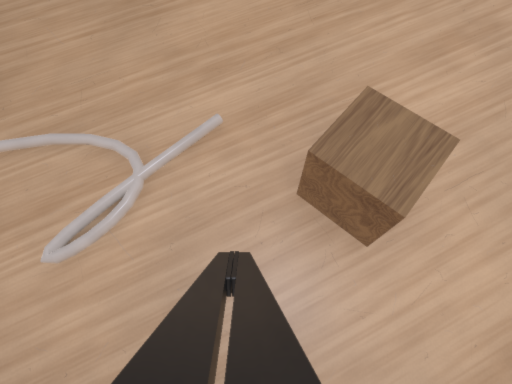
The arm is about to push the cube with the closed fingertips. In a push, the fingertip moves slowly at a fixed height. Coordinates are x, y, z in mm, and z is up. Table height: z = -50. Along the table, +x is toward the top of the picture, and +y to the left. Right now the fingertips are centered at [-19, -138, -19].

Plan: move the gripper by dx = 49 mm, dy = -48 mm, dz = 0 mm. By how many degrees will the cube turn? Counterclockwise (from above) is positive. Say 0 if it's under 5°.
-21

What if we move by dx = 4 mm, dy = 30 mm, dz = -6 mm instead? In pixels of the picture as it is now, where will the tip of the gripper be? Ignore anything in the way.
[166, 253]
